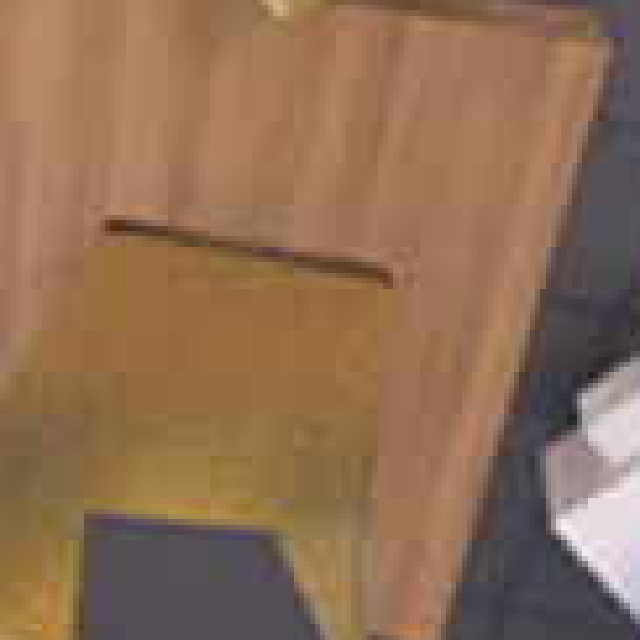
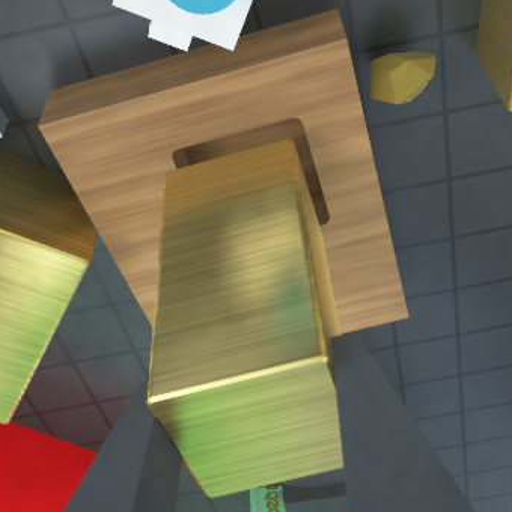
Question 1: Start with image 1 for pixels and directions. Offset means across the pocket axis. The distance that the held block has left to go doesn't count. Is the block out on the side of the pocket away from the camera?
No
